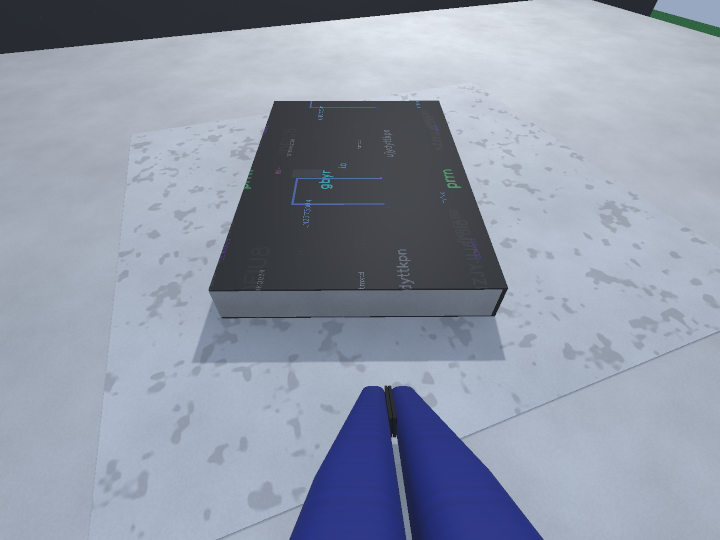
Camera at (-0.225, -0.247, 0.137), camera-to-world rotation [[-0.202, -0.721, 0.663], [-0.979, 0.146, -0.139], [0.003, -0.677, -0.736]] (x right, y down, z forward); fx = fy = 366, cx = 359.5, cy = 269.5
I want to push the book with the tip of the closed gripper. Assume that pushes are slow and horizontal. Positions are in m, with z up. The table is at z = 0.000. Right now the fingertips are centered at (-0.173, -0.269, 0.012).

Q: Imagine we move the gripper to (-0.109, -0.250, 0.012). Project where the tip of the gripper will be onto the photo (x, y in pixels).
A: (315, 270)

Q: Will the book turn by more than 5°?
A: Yes.

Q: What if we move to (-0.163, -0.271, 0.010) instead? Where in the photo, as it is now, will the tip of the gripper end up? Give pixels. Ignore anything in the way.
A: (386, 370)
